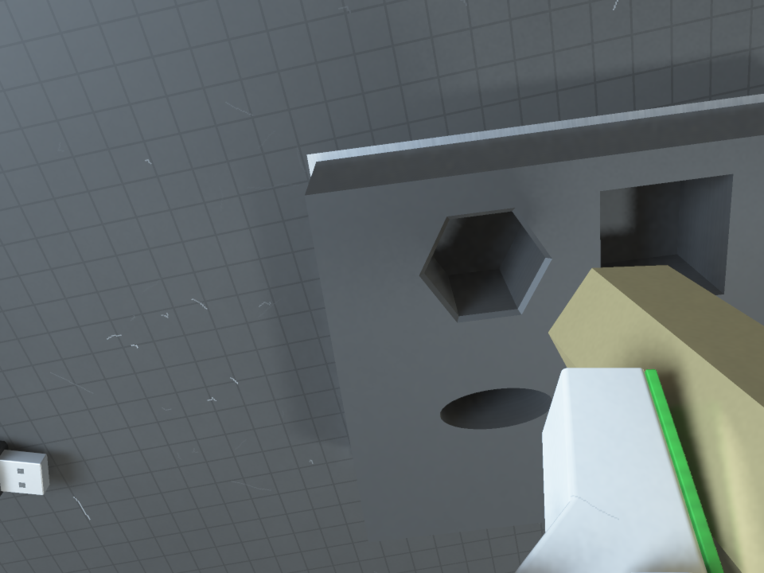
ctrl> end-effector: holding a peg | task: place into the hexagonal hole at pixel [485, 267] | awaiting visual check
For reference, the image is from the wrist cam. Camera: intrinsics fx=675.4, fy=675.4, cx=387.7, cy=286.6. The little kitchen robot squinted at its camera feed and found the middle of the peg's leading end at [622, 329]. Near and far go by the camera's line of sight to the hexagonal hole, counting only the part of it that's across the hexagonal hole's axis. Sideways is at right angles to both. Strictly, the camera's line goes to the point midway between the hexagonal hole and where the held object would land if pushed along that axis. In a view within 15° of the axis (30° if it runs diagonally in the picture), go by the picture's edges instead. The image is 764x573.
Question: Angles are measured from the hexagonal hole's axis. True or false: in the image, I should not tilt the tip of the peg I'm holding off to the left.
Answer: True

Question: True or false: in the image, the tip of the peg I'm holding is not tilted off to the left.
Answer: False

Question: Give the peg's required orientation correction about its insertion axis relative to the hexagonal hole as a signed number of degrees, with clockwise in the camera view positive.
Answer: -7°

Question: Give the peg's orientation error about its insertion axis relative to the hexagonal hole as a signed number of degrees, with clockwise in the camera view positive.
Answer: 7°

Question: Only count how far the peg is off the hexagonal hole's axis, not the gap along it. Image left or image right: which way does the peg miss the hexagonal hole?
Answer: Image right

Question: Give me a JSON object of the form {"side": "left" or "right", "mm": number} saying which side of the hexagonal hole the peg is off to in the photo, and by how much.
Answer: {"side": "right", "mm": 15.6}

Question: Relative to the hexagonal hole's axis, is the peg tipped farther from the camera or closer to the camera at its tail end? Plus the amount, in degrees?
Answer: 0°

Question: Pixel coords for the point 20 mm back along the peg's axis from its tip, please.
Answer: [685, 387]

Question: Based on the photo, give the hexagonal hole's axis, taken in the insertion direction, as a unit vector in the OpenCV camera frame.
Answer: [-0.02, -0.40, 0.92]

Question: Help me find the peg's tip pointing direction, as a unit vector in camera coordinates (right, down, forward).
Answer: [-0.10, -0.34, 0.94]

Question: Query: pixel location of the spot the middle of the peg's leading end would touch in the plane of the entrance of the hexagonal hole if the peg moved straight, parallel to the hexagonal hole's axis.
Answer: [569, 258]

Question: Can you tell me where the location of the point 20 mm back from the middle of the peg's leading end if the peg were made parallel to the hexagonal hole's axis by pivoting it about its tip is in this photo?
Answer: [671, 396]
